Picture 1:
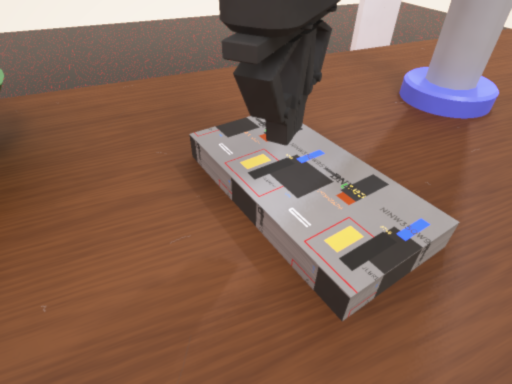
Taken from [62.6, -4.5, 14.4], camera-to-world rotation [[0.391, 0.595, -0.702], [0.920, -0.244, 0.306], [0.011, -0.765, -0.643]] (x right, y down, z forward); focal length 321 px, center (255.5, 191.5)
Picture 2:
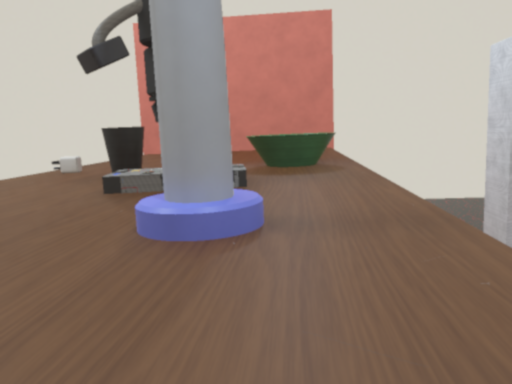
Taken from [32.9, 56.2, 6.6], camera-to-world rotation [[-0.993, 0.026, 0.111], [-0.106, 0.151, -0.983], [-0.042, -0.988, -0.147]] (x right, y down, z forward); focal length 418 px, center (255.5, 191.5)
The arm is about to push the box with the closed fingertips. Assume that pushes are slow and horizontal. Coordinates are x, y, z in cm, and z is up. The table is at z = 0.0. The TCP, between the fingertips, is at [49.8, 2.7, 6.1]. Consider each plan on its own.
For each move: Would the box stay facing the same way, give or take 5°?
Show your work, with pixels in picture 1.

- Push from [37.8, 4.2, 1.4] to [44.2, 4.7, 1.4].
Center of mass: [300, 183]
Path: [235, 113] to [270, 149]
The line of the push goes through the center of mass.
That leaves almost no lever to turn it.
Answer: Yes

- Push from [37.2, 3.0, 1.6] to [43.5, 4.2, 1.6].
Center of mass: [300, 183]
Path: [220, 110] to [261, 142]
Looking along the push, its line passes 0.1 cm left of the center of mass.
That leaves almost no lever to turn it.
Answer: Yes
